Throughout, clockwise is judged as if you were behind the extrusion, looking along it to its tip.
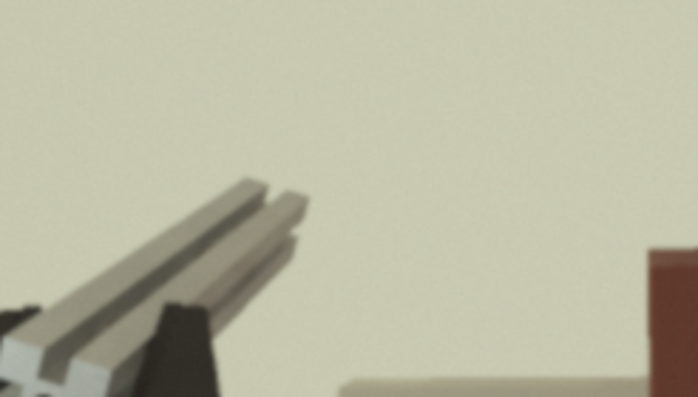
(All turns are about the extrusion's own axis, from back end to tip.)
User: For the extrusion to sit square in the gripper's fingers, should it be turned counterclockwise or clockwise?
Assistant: Counterclockwise

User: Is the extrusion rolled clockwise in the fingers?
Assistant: Yes
